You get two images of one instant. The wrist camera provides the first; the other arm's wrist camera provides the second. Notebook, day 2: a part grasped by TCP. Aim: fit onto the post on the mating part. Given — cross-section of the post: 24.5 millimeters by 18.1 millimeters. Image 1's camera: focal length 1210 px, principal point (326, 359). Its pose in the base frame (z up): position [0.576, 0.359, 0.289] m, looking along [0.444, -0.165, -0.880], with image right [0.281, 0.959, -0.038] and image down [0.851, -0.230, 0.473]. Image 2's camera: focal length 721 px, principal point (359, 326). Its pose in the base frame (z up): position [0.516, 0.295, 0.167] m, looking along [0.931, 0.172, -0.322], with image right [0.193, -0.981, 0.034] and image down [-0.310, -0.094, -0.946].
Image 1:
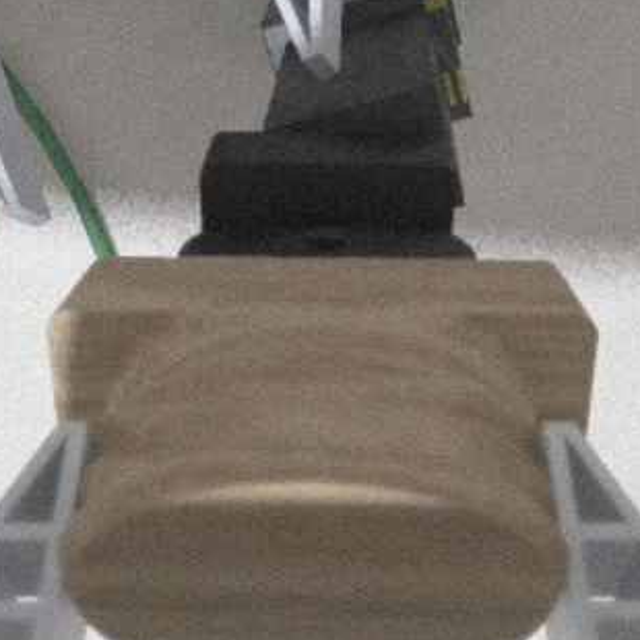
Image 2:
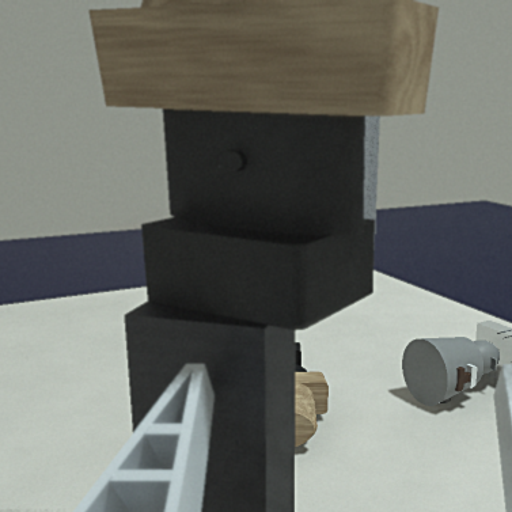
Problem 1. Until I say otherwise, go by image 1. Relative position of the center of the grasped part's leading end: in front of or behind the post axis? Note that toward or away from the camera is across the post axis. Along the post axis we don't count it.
behind
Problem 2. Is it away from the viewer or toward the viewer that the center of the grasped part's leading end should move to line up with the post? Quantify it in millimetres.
8 mm toward
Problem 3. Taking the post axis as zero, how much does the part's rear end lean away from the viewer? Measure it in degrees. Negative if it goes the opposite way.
0
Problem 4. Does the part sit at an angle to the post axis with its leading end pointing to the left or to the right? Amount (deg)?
1° left
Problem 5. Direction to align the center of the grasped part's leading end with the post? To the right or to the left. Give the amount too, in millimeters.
5 mm right
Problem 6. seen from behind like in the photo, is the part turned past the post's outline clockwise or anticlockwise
clockwise
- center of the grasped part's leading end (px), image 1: (328, 221)
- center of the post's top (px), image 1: (364, 168)
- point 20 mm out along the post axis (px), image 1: (363, 222)
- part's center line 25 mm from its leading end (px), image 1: (325, 296)
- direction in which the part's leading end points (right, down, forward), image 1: [0.02, -0.47, 0.88]
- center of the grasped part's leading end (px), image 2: (263, 297)
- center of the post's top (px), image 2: (214, 305)
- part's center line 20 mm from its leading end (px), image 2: (260, 185)
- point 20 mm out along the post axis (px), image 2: (210, 191)
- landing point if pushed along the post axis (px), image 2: (263, 299)
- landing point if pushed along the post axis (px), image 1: (328, 220)
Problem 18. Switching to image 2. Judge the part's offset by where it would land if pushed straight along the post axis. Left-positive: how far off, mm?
-9 mm
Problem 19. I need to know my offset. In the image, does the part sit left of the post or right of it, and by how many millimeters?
Right of it, 9 mm
